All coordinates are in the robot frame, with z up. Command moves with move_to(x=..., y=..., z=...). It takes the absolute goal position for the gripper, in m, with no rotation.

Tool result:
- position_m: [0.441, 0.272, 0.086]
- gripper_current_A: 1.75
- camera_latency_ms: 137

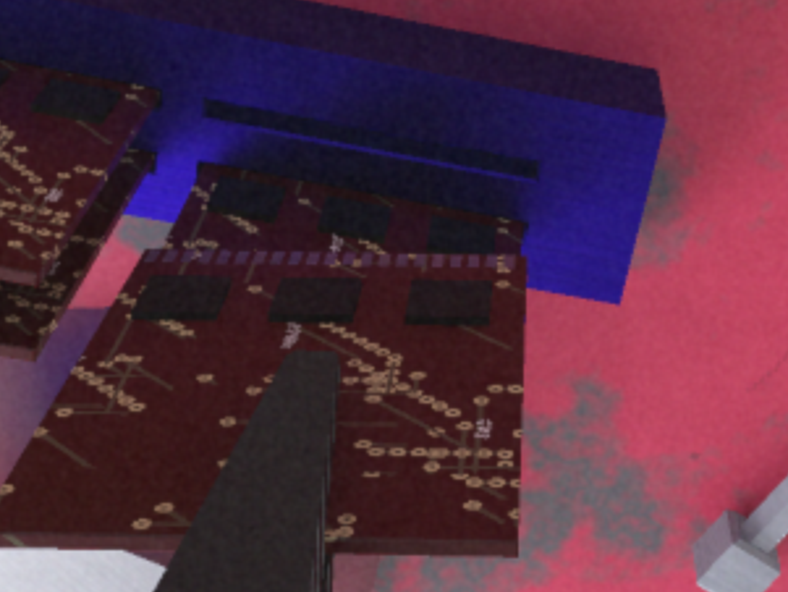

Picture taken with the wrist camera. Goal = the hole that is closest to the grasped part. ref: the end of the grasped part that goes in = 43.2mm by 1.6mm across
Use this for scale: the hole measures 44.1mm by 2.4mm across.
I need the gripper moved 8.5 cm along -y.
move_to(x=0.441, y=0.187, z=0.086)
